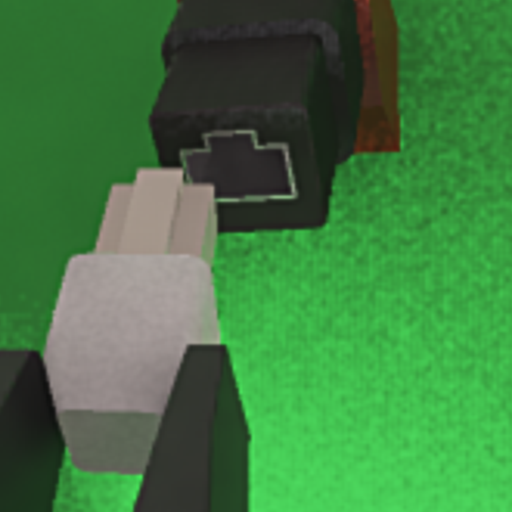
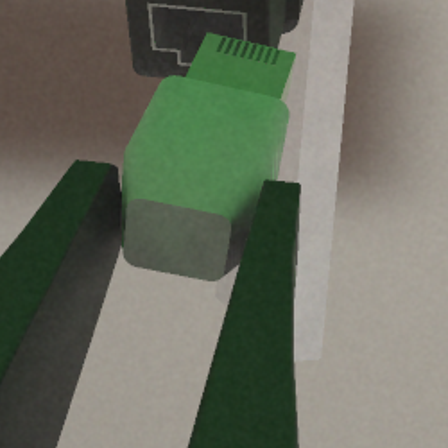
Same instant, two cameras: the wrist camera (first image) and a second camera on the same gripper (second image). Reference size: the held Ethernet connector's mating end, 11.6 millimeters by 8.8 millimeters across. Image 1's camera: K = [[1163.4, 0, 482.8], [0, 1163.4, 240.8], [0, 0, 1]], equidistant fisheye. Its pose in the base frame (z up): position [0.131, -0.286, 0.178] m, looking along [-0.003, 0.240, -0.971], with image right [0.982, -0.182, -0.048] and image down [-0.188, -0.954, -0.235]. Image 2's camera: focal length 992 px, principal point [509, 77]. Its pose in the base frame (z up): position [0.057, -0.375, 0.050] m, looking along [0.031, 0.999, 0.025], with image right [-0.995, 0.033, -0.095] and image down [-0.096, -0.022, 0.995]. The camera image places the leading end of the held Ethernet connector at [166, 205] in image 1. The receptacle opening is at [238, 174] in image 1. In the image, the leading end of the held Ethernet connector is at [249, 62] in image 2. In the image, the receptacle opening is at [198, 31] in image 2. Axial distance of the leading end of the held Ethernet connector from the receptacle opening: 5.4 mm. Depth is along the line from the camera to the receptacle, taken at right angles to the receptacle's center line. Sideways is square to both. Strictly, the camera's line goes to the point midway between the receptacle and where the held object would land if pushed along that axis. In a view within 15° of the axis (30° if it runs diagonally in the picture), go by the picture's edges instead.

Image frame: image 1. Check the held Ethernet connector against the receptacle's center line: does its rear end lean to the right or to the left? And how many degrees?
Right, 4.0 deg

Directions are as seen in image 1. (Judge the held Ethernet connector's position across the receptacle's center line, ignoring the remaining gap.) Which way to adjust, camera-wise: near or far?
Near.

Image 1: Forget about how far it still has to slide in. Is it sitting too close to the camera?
No

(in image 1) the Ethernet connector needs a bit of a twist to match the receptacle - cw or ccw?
ccw

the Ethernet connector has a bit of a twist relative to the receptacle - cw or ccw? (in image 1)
cw

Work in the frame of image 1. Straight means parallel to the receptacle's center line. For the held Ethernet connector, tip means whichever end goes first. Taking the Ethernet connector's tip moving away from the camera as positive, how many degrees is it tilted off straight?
-2.1°

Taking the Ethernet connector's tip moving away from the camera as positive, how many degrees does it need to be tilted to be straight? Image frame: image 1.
2.1°
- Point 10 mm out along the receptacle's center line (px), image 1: [223, 228]
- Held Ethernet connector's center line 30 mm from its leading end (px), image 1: [124, 411]
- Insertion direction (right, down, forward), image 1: [0.00, -0.64, 0.77]
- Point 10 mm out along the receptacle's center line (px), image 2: [181, 76]
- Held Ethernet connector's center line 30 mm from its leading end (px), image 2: [186, 216]
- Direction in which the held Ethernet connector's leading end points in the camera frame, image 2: [0.01, -0.56, 0.83]
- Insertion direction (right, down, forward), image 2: [-0.03, -0.62, 0.78]
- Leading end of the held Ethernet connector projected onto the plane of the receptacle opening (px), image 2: [256, 38]
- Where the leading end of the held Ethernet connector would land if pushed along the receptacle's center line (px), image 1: [175, 176]

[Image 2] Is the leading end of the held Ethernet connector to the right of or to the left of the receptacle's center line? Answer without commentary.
Right

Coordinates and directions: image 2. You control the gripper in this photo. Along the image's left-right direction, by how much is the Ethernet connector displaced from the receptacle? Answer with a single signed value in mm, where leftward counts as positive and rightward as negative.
-7 mm
